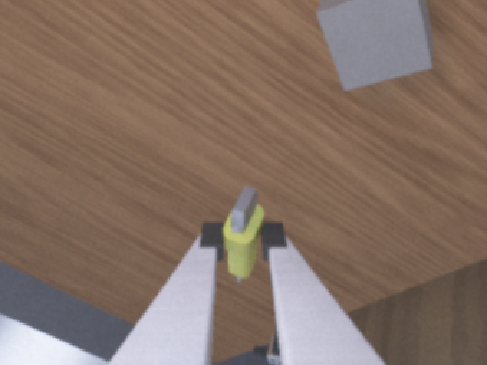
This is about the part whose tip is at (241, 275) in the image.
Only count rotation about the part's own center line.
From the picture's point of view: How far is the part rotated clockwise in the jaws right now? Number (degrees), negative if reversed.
24.3
